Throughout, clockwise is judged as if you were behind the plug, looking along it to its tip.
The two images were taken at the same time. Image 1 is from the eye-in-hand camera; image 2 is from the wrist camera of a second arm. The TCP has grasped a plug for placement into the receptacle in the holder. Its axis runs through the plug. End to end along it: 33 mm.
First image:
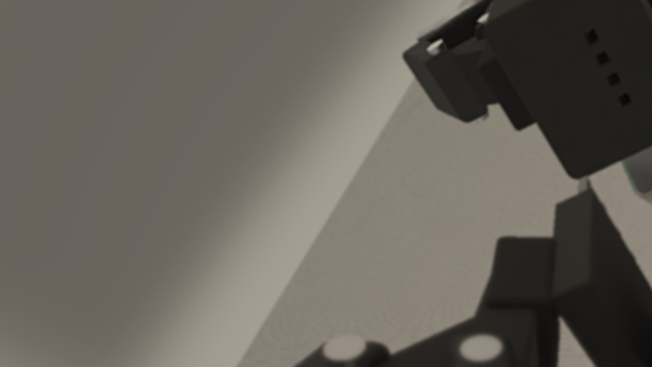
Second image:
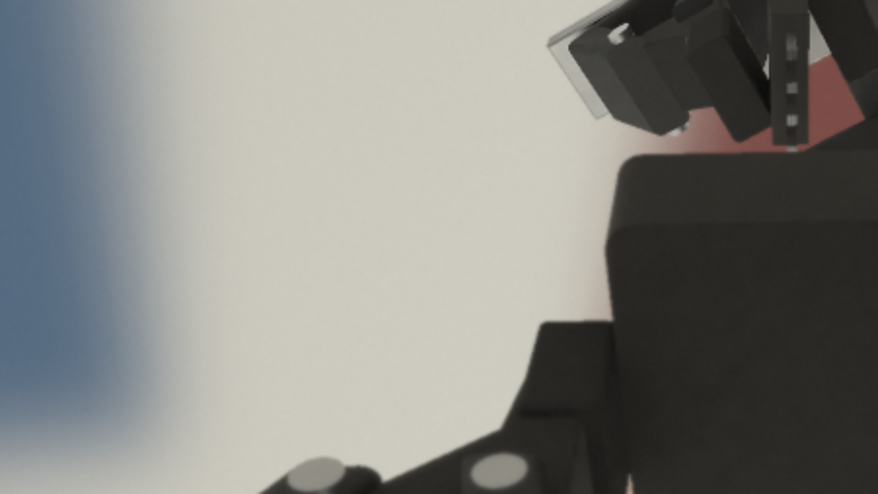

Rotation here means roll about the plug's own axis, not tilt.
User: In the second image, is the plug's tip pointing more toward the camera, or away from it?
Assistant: toward
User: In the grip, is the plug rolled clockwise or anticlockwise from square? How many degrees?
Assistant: 28 degrees anticlockwise
